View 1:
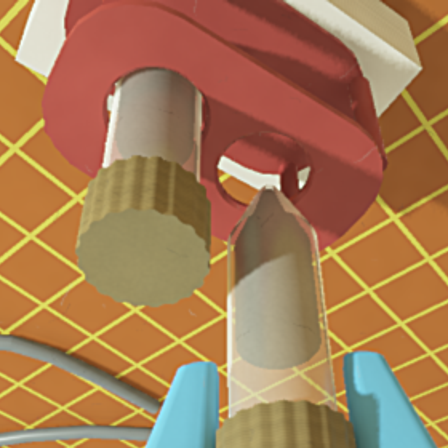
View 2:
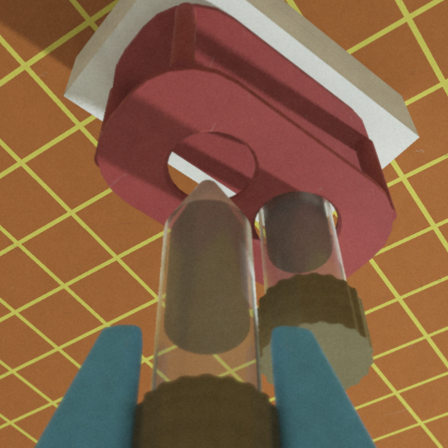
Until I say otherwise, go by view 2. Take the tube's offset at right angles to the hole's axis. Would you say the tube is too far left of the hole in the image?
Yes
